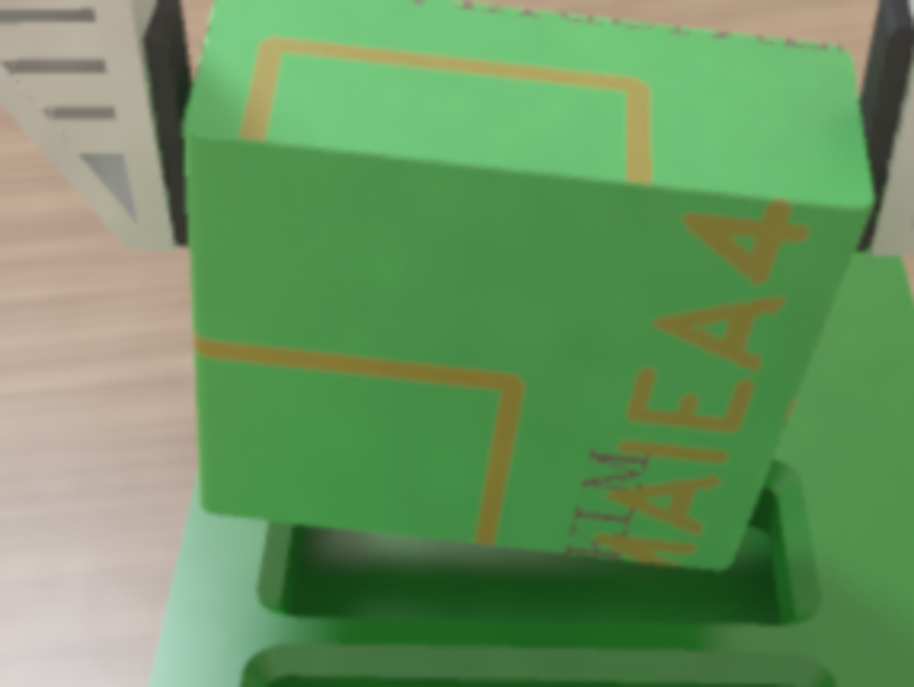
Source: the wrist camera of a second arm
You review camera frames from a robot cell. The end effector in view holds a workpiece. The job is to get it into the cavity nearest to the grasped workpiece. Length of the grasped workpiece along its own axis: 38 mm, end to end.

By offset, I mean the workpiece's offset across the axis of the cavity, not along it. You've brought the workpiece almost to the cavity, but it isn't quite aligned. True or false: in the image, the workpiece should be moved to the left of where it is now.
False
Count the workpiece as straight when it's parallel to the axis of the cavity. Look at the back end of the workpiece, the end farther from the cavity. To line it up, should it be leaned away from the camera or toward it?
Away
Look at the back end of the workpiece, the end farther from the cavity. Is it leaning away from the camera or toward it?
Toward it
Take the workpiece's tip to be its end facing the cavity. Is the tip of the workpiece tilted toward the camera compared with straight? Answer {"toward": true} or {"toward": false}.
{"toward": false}
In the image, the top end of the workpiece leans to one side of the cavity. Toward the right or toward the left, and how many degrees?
Toward the right, 7°
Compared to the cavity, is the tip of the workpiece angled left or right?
Left.
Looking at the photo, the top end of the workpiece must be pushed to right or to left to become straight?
left
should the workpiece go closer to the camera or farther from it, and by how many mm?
farther from the camera, 1.3 mm
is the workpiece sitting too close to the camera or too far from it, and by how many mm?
too close to the camera, 1.3 mm
